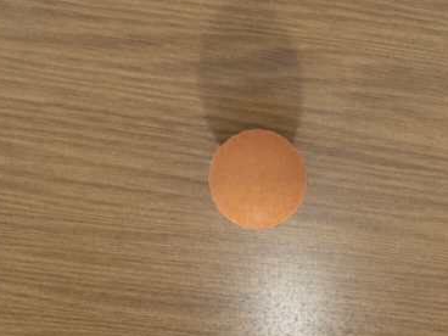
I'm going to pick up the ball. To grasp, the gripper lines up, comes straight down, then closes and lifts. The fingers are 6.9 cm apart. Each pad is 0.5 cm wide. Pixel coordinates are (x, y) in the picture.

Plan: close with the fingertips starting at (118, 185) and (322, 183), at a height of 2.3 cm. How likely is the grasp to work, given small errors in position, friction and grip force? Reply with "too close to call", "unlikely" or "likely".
too close to call
